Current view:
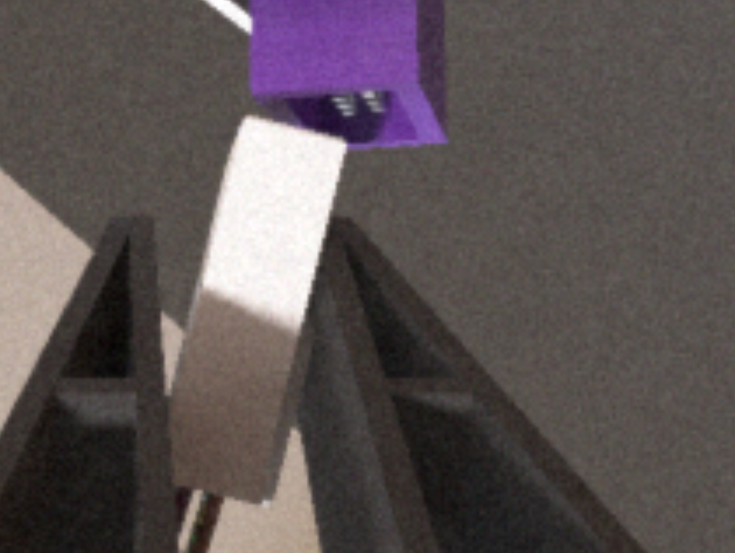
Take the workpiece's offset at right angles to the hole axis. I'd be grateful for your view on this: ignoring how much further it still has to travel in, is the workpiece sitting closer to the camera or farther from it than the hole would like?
closer

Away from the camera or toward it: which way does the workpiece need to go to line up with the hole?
away

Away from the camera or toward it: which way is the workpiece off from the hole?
toward

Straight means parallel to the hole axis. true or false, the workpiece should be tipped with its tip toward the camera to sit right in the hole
false

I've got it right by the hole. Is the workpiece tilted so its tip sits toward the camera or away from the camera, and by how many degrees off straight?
Tip toward the camera, 2°

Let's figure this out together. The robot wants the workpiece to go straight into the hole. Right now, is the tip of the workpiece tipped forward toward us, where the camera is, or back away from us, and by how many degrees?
Forward toward us, 2 degrees.

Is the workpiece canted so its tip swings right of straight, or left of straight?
Right

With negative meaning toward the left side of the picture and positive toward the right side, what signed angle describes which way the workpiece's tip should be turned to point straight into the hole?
-15°

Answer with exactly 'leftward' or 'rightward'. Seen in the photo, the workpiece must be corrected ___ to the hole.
rightward
